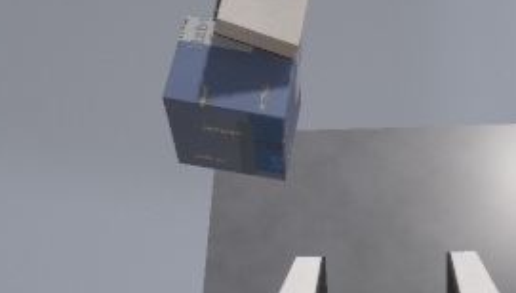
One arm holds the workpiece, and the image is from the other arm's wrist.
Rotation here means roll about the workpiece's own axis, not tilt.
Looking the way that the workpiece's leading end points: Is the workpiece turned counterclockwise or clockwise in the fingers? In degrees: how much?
clockwise, 15.1 degrees
